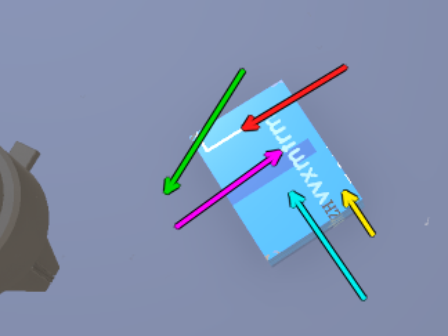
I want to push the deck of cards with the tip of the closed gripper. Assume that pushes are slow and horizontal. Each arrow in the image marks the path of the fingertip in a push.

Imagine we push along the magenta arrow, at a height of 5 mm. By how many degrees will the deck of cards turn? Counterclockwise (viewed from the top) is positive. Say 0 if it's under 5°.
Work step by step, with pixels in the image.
The push goes from (177, 226) to (279, 152).
In the image, it goes mostly right.
The center of mass is at (277, 172).
The push's line passes above the center of mass.
Pushing right, above the center of mass, turns it clockwise.
Answer: -30
